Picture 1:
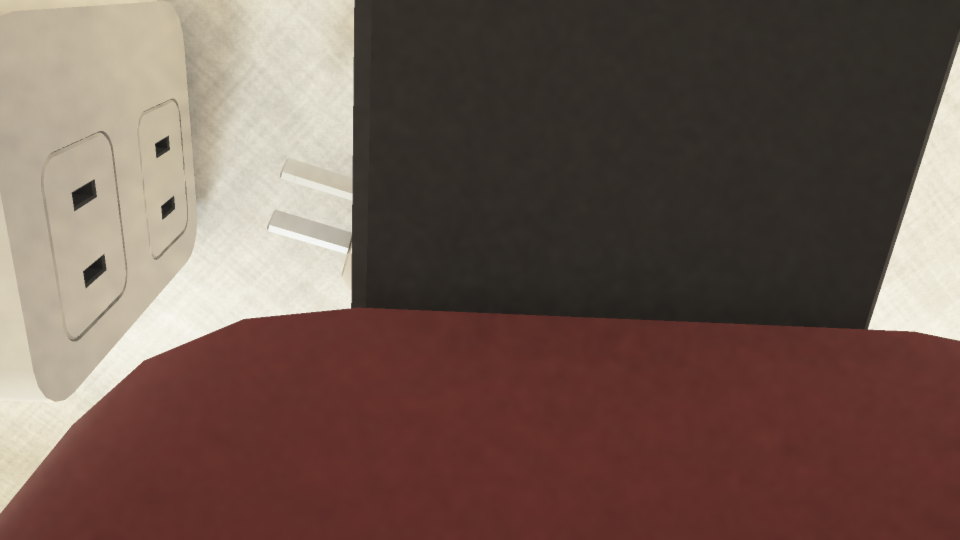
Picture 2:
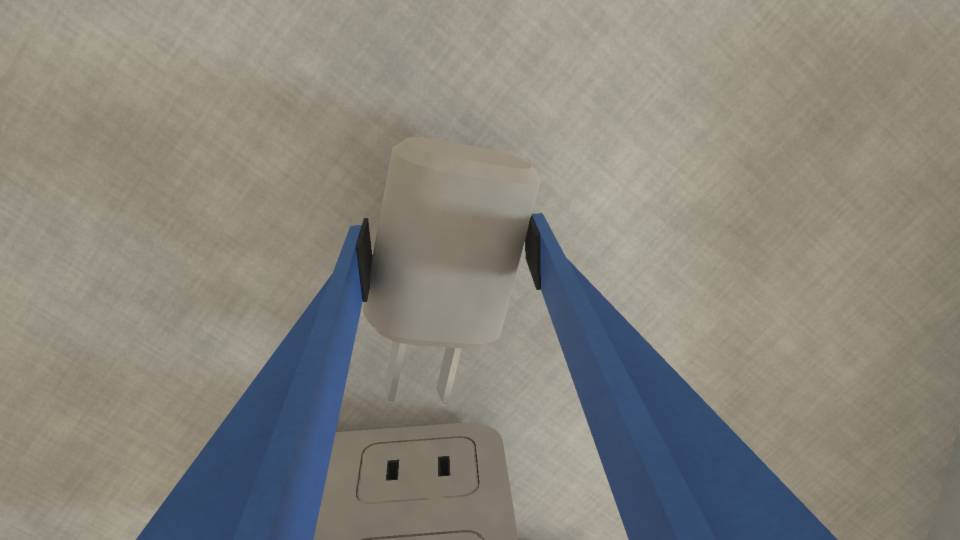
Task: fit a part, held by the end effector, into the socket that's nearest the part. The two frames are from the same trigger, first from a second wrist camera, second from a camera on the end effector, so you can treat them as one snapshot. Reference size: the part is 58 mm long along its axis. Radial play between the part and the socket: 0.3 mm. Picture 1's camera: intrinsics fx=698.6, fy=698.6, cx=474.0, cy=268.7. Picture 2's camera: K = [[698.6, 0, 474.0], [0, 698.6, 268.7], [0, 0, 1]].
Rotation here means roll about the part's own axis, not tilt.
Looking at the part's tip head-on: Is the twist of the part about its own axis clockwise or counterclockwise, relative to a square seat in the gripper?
clockwise
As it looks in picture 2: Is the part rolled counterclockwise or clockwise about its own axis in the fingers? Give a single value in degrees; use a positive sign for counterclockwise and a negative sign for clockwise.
13
